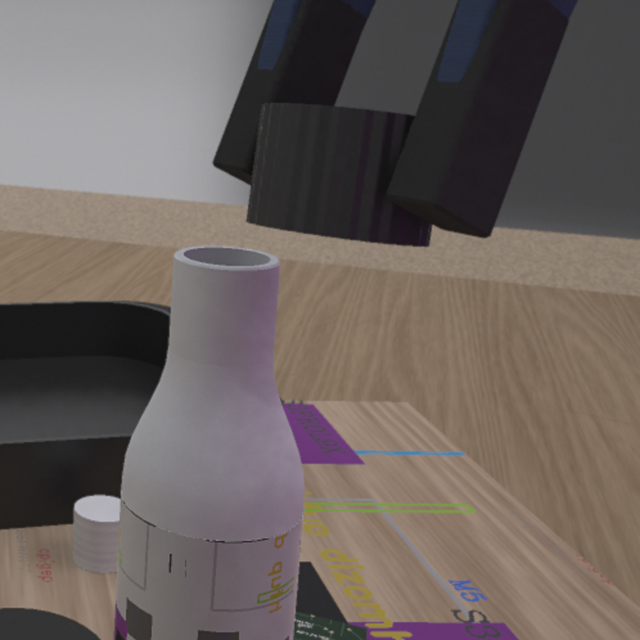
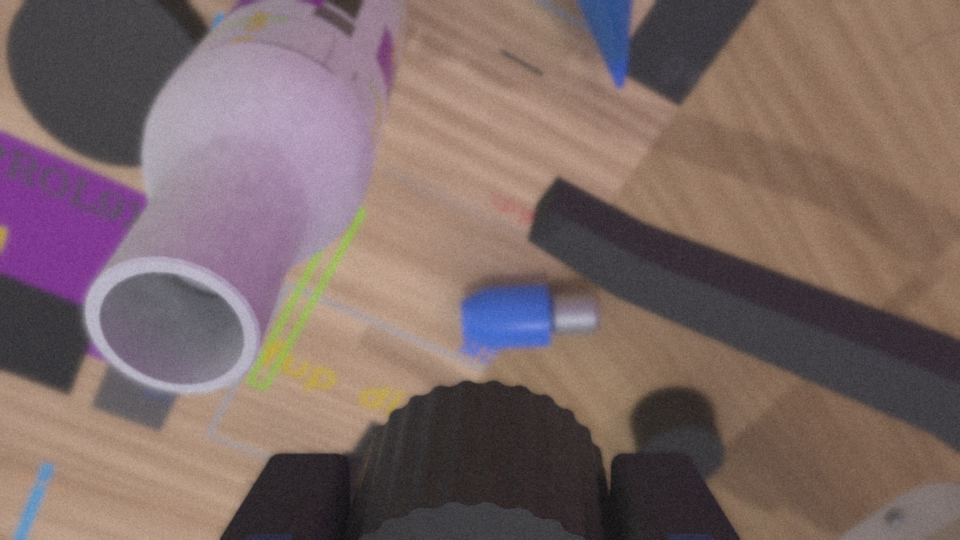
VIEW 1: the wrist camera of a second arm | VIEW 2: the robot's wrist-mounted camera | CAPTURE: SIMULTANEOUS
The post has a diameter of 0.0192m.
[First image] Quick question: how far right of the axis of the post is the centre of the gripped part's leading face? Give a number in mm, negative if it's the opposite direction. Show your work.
Leading end at (335, 233), post at (226, 256)
Gap along the axis ≈ 11.6 mm
Pushed straight on, it lands at (329, 309)
Its miss has a component of 104.9 px right
Scale that way ≈ 6.19 px/mm
Offset = 104.9 / 6.19 = 16.9 mm
Final answer: 16.9
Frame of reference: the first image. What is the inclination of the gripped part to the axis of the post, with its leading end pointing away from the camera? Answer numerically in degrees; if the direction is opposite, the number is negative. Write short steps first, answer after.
Leading end at (335, 233)
10 mm back along its center line: (344, 166)
If it were straight, that would be at (341, 166)
The difference has a component of 1.1 px away from the camera
At about 0.89 px/mm, that's 1.1 / 0.89 = 1.2 mm
Its tail end leans asin(1.2 / 10) = 7° that way, so its leading end points towards the camera
Final answer: -7
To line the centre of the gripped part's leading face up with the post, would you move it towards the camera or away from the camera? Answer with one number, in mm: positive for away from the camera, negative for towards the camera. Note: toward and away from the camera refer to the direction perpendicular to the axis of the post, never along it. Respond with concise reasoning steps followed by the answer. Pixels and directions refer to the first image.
The first image: leading end at (335, 233), post at (226, 256)
The second image: leading end at (484, 481), post at (172, 331)
Let g be the gap along the axis, d the offset away from the first image's camera, and s the offset to the right in the first image
s ≈ 16.9 mm
In the first image it looks 4.5 mm out along the axis: 0.98 g + 0.21 d - 0.01 s = 4.5
In the second image it looks 35.4 mm across the axis (right is positive): -0.97 d + 0.25 s = 35.4
Solving: g = 11.7 mm, d = -32.1 mm
Final answer: 32.1
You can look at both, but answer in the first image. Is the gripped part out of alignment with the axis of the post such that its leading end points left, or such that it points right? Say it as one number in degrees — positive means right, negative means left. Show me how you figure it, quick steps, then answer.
Leading end at (335, 233)
10 mm back along its center line: (344, 166)
If it were straight, that would be at (341, 166)
The difference has a component of 4.3 px right
At about 7.13 px/mm, that's 4.3 / 7.13 = 0.6 mm
Its tail end leans asin(0.6 / 10) = 3° that way, so its leading end points left
Final answer: -3
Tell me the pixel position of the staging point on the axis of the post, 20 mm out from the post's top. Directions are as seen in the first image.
(233, 147)
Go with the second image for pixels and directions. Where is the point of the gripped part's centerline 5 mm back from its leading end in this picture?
(482, 514)
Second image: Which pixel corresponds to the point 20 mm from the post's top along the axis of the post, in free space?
(103, 466)
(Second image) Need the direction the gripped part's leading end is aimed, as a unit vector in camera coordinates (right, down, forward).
[0.04, -0.44, 0.90]
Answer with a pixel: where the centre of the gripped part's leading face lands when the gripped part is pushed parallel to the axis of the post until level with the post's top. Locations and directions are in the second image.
(483, 406)
